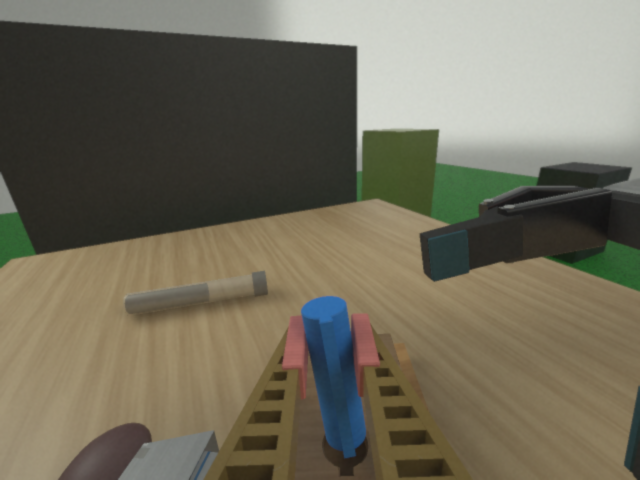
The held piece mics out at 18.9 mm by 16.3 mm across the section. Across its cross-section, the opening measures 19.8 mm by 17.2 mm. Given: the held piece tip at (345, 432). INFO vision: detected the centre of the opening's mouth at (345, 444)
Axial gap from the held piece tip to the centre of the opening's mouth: 4.2 mm
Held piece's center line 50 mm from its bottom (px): (326, 322)
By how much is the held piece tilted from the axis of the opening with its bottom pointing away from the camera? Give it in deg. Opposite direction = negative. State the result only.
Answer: -6
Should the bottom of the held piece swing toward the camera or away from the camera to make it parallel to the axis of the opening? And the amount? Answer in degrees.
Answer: Away, 6°
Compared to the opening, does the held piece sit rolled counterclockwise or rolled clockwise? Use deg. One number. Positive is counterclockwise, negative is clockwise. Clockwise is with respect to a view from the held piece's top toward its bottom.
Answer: 5
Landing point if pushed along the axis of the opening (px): (346, 439)
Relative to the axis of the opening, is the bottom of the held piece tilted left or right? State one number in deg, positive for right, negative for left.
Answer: 7
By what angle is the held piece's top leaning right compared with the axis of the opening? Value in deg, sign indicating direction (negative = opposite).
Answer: -7
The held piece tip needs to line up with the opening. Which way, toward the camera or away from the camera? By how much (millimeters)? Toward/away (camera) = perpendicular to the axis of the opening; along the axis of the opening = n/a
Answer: Toward, 1.8 mm
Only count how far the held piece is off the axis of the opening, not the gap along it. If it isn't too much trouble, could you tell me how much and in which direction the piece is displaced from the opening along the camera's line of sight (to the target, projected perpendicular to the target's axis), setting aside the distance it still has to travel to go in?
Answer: 1.8 mm away from the camera
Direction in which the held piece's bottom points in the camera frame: [0.16, 0.95, 0.26]
